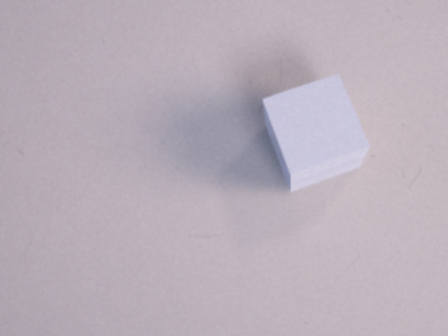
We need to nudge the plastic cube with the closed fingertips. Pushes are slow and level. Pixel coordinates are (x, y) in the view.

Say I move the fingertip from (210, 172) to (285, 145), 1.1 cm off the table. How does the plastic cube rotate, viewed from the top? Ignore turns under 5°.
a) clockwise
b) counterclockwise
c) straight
c
